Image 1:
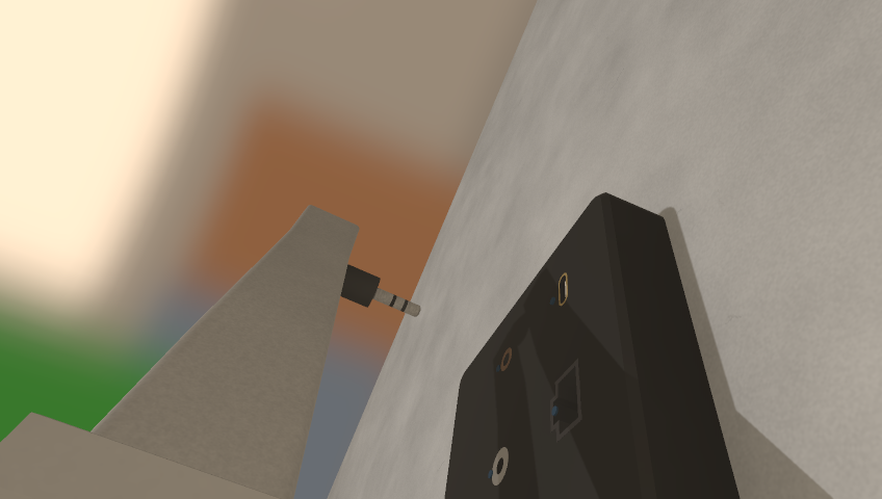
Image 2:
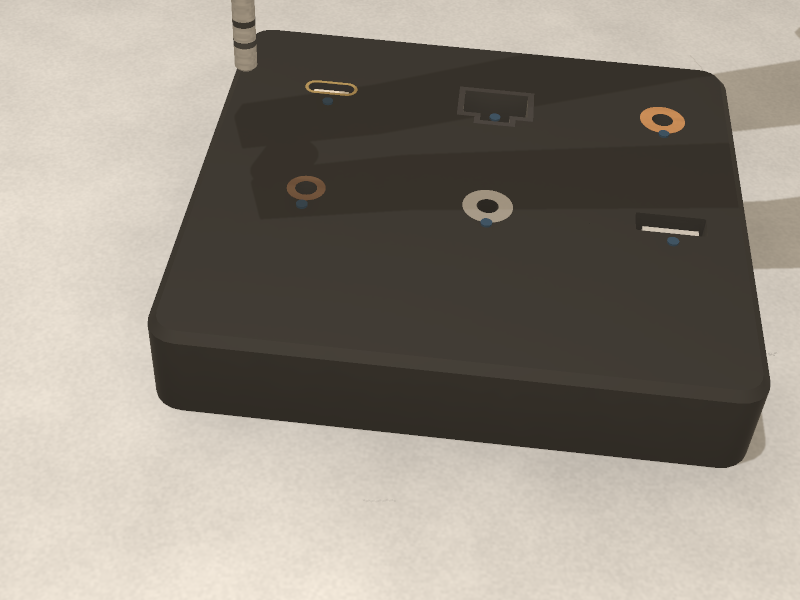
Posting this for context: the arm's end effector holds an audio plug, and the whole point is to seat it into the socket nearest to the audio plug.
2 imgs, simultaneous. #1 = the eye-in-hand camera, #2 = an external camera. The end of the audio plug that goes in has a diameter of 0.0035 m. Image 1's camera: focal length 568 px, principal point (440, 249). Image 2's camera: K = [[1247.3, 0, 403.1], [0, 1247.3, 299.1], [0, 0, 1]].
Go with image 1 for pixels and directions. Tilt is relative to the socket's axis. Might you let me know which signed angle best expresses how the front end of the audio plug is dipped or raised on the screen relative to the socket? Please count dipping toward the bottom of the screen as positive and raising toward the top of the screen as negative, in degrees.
+2°
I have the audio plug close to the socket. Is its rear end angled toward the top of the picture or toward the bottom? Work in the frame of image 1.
Top
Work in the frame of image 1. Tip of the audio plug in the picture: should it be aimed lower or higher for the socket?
higher
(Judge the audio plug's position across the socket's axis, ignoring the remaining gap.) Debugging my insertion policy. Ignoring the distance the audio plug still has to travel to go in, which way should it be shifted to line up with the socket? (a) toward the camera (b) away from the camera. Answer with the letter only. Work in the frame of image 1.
a
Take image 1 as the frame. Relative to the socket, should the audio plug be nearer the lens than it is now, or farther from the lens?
Nearer
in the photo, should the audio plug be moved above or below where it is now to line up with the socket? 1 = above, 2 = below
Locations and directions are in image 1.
2
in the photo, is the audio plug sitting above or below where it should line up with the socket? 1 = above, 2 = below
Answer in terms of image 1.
1
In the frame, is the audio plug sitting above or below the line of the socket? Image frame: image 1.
Above
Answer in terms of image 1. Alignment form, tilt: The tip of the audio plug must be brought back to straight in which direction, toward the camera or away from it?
The tip must be brought back 2° toward the camera.
